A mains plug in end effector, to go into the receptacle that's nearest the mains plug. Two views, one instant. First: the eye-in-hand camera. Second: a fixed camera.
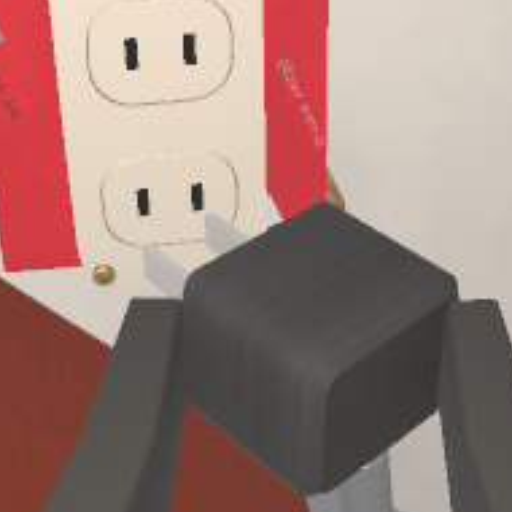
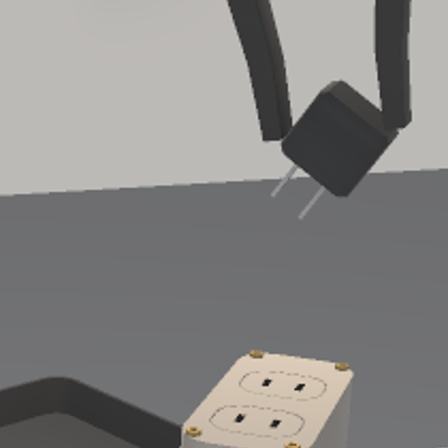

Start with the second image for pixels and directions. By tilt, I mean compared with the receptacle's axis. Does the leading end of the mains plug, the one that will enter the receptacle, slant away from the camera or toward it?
away
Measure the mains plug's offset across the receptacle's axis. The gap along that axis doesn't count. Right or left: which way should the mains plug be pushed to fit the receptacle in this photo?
It should be pushed to the right.
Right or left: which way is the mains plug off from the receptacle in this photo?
It's off to the left.
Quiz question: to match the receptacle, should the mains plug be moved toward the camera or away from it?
Away from it
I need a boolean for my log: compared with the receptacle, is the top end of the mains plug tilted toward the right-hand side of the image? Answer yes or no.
yes
